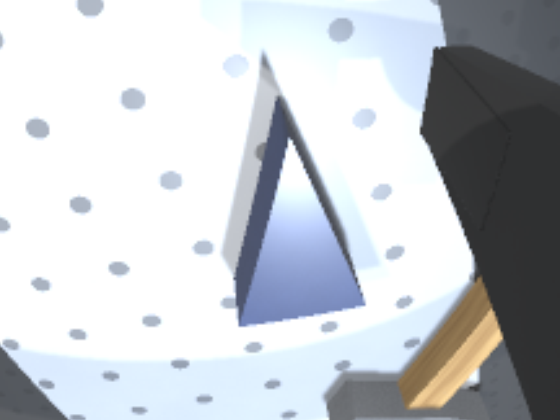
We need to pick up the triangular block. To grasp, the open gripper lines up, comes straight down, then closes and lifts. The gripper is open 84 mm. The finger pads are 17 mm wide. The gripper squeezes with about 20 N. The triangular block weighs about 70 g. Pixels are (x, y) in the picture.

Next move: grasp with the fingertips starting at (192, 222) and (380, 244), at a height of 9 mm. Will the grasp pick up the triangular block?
Yes
